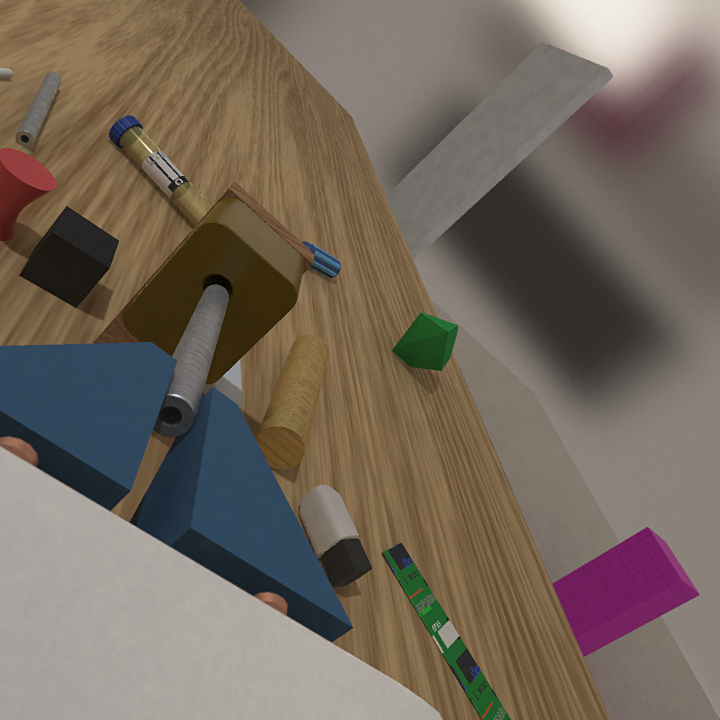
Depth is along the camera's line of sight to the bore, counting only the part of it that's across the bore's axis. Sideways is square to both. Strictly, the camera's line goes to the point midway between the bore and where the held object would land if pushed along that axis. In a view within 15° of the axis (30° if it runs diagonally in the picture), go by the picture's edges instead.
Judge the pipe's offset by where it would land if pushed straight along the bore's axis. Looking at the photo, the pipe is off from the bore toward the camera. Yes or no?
No
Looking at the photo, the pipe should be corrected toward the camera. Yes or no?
Yes
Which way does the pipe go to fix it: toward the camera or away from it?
Toward the camera, 1.1 mm.
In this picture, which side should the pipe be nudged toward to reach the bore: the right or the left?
It should be nudged toward the left.
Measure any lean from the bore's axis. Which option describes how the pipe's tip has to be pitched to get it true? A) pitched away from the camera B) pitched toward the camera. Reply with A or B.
B
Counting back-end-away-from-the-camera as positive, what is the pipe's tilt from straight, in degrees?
-13 degrees
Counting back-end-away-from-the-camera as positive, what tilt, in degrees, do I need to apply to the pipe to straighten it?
13 degrees
